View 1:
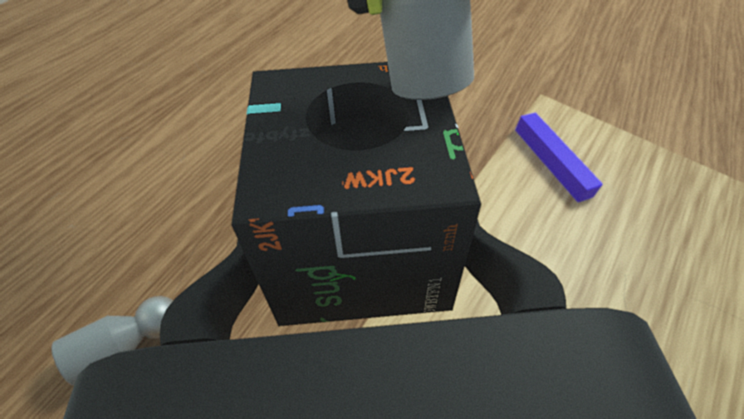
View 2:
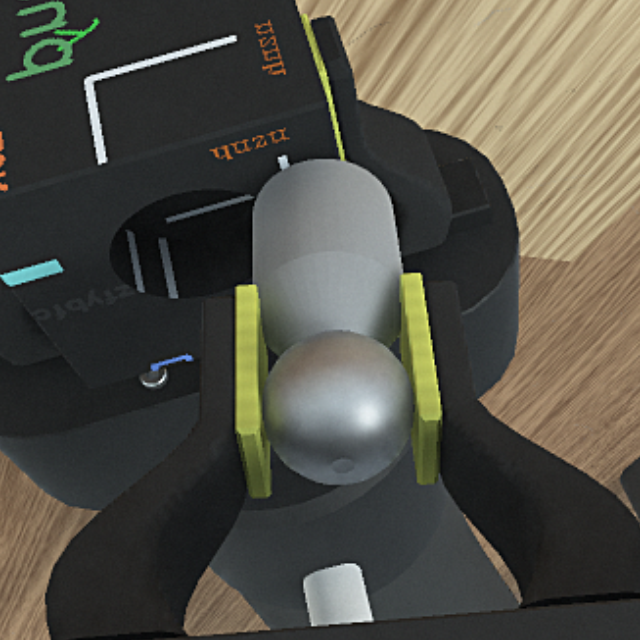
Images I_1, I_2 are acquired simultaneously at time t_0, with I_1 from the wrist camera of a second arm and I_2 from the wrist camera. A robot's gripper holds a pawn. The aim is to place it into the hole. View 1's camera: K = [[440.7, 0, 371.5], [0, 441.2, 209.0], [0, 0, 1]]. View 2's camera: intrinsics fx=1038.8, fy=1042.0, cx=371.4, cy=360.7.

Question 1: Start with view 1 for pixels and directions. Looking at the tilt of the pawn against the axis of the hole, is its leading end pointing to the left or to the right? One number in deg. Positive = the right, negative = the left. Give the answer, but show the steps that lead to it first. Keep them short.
Leading end at x=432, y=83
10 mm back along its center line: x=427, y=38
If it were straight, that would be at x=436, y=43
The difference has a component of 8.2 px to the left
At about 4.79 px/mm, that's 8.2 / 4.79 = 1.7 mm
Its back end leans asin(1.7 / 10) = 10° that way, so its leading end points to the right
Answer: 10

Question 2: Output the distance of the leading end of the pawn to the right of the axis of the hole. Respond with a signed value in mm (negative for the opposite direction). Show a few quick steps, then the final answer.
Leading end at x=432, y=83, hole at x=357, y=113
Gap along the axis ≈ 3.7 mm
Pushed straight in, it lands at x=431, y=97
Its miss has a component of 73.3 px to the right
Scale that way ≈ 4.38 px/mm
Offset = 73.3 / 4.38 = 16.7 mm
Answer: 16.7

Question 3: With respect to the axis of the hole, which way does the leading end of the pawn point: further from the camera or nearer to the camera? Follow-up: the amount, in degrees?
nearer, 16°

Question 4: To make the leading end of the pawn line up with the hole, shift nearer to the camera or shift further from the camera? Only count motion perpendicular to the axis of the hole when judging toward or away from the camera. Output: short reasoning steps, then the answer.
View 1: leading end at x=432, y=83, hole at x=357, y=113
View 2: leading end at x=322, y=216, hole at x=197, y=247
Let g be the gap along the axis, d the offset away from view 1's camera, and s the offset to the right in view 1
s ≈ 16.7 mm
In view 1 it looks 5.6 mm out along the axis: 0.77 g + 0.63 d - 0.07 s = 5.6
In view 2 it looks -0.7 mm out along the axis: 0.8 g - 0.6 d = -0.7
Solving: g = 3.7 mm, d = 6.2 mm
Answer: nearer
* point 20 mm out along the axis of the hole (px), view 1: x=352, y=30
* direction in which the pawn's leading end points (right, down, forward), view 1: [0.18, 0.80, 0.57]
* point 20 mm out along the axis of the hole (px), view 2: x=225, y=372
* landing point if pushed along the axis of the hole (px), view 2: x=316, y=194

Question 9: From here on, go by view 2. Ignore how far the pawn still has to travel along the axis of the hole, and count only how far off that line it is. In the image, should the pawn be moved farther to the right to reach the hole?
No

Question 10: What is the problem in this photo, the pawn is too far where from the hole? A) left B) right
B
